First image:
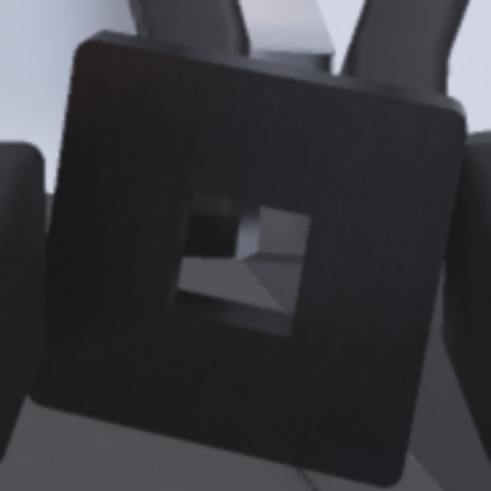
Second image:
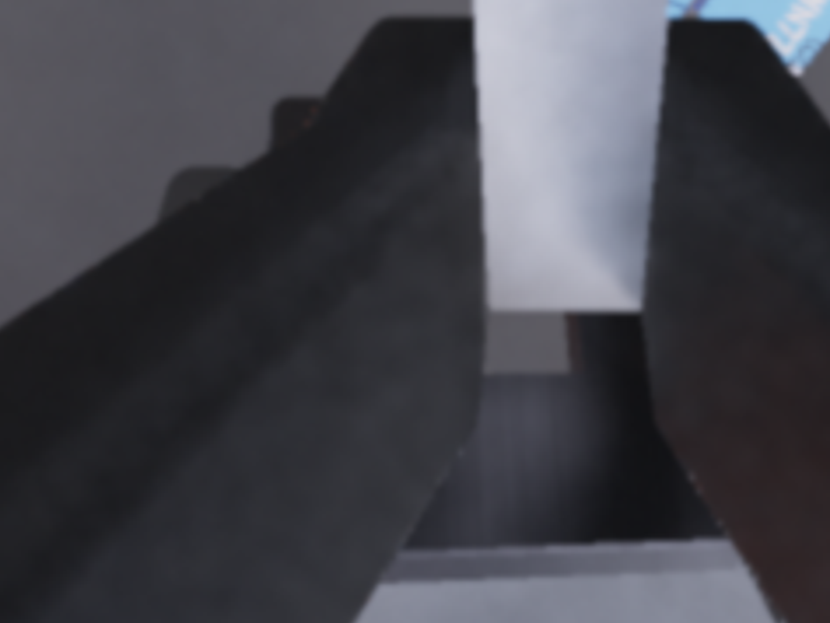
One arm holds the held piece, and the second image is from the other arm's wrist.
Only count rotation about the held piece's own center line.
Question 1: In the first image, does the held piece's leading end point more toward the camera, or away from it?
away

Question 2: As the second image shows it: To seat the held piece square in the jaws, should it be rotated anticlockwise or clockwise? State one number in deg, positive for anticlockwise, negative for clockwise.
-9

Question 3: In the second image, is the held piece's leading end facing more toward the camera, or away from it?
toward
